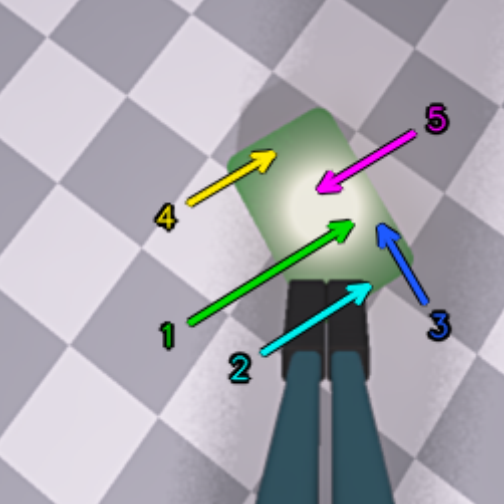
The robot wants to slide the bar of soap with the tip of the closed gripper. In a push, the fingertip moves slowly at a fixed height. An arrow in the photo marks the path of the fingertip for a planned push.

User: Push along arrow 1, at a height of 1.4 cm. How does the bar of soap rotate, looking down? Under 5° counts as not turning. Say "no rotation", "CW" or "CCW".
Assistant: CCW

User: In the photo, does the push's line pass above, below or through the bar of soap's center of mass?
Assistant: Below it

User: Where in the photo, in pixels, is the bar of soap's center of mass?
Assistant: [319, 211]
